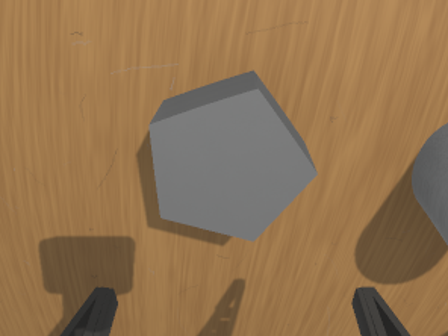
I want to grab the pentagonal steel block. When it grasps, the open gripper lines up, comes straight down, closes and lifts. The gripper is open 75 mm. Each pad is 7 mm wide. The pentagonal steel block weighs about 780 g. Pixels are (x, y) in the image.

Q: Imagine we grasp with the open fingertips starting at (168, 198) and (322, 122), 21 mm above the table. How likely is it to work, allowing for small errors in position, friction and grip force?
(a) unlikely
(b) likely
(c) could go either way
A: a
